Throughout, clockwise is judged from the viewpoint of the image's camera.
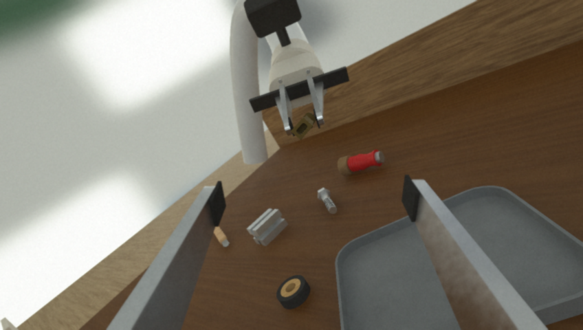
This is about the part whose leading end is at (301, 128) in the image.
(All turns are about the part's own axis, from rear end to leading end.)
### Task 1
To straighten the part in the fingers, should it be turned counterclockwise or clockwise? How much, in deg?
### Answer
31° clockwise
